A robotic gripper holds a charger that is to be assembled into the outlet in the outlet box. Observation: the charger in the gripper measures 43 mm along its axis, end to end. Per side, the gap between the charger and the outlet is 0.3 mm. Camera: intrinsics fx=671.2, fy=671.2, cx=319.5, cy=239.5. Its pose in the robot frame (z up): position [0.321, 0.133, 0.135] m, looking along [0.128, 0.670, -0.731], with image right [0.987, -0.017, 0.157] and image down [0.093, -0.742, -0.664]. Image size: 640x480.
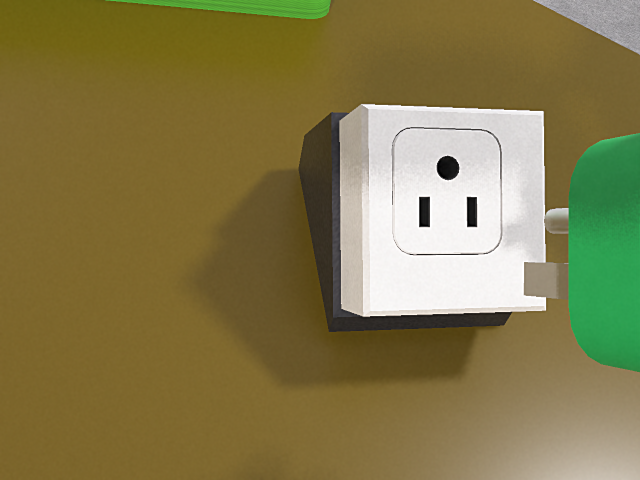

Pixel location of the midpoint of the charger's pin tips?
(551, 251)
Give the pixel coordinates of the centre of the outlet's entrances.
(448, 191)
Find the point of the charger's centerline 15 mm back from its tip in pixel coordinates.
(613, 252)
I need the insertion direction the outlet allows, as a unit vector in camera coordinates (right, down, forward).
[-0.22, 0.01, 0.98]
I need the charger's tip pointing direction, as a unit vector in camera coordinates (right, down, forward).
[-0.39, 0.01, 0.92]
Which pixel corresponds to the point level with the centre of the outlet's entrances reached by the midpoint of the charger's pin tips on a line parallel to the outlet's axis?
(464, 251)
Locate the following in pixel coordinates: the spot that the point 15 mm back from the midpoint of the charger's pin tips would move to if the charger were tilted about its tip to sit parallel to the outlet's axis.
(600, 252)
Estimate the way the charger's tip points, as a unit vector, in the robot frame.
[-0.26, 0.61, -0.74]
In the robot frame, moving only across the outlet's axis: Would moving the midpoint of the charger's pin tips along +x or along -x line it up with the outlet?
-x
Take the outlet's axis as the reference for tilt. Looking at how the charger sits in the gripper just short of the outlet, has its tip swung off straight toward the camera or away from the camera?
Its tip has swung 10° toward the camera.
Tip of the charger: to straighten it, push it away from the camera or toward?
Away
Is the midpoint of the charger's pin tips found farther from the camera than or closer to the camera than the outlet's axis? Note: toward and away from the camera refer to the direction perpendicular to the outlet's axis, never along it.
Farther
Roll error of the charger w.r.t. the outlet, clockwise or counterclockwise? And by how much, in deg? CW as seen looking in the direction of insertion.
Clockwise, 1 degree
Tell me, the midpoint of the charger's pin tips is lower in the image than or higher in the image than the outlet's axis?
Lower
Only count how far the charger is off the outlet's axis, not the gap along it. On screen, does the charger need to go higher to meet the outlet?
Yes
